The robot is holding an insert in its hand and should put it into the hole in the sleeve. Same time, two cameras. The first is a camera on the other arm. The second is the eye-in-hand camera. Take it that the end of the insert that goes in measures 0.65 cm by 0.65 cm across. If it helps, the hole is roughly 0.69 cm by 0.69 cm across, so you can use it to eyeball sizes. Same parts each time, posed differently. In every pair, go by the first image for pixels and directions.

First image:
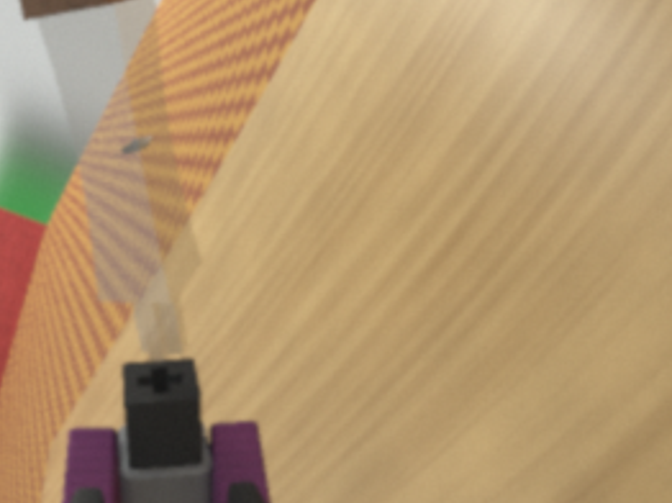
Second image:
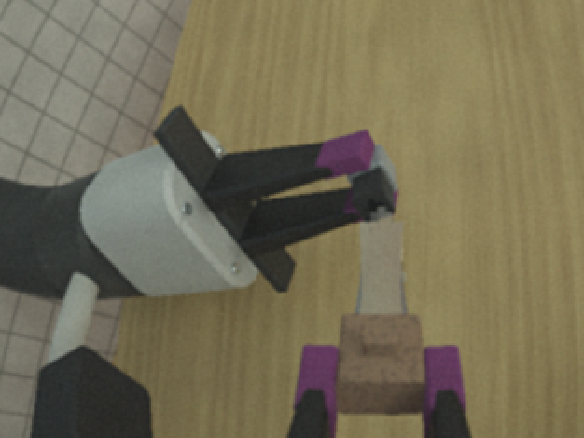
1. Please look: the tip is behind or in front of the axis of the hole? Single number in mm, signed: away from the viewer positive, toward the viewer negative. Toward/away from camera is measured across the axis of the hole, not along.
2.3
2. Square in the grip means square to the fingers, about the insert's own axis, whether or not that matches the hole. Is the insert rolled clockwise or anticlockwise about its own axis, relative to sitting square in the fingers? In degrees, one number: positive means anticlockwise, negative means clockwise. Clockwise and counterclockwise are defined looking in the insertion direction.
0
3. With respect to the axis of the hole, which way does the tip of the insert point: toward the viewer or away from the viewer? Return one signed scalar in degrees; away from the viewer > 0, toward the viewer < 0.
0
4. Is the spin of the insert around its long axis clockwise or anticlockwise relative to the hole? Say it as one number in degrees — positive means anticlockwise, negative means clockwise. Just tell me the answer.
-25
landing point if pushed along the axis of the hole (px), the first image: (166, 371)

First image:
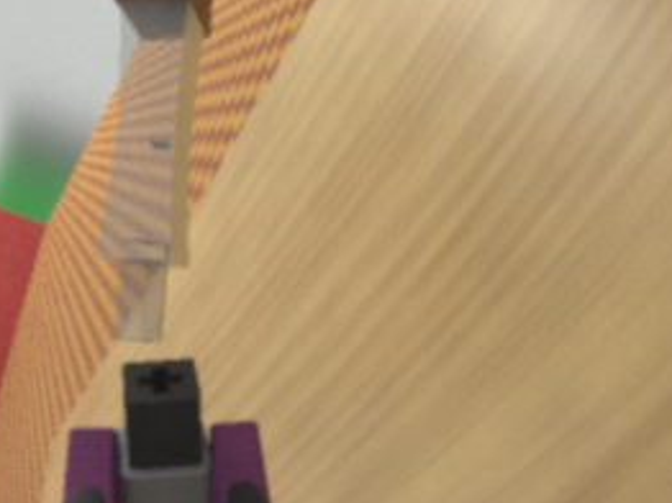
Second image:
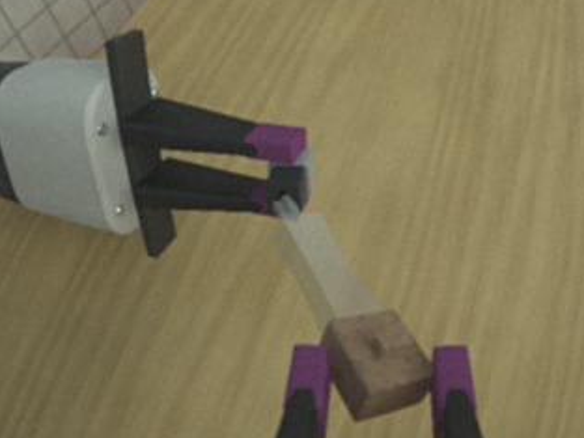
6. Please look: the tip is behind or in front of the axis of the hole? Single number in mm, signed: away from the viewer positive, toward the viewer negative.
1.3
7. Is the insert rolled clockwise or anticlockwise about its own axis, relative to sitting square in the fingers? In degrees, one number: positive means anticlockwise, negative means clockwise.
-21
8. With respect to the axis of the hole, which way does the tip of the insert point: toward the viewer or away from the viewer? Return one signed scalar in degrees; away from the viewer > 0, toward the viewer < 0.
-29
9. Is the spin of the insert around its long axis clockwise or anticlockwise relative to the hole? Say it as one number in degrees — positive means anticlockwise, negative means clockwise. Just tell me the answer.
-18
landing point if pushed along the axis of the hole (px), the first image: (140, 376)

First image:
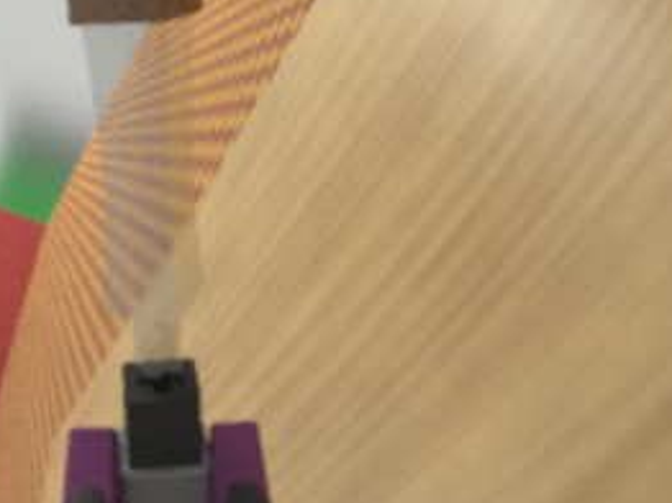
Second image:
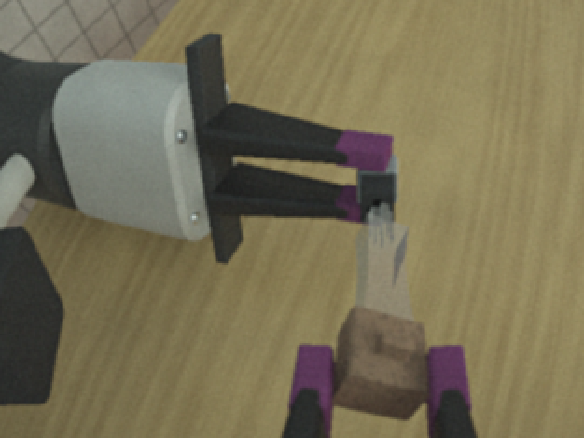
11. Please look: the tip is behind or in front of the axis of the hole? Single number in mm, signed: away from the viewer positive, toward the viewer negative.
1.3
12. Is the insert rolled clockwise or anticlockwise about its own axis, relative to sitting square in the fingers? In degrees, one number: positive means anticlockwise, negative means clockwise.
-21
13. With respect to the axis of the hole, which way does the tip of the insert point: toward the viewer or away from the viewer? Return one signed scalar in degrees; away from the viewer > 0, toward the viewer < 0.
0
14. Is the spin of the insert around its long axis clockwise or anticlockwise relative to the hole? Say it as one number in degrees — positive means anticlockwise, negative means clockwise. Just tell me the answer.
-21
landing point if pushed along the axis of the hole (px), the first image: (159, 375)

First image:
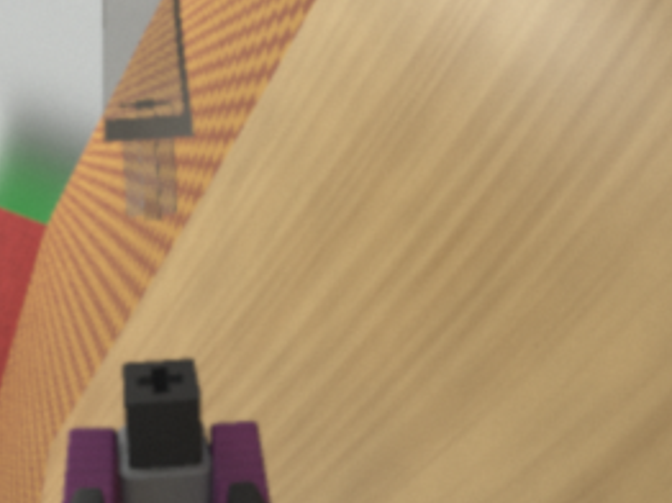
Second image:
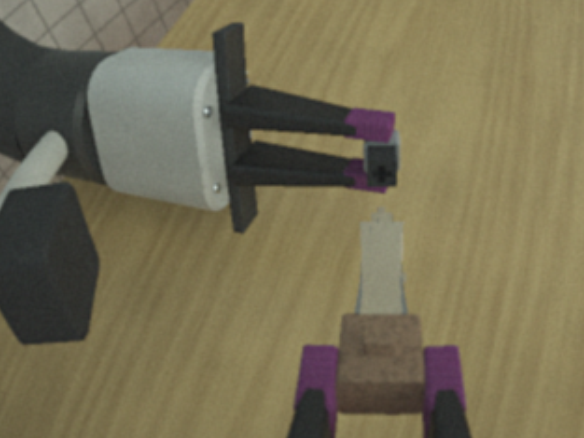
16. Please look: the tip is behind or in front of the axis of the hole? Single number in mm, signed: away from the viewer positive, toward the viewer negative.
0.0
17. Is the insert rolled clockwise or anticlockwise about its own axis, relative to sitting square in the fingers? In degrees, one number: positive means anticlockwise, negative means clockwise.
0
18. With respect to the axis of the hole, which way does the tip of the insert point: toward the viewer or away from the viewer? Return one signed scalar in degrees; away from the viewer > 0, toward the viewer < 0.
0
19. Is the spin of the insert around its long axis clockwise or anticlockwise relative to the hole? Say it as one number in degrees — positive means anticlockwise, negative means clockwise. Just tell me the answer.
0
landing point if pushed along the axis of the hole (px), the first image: (160, 380)
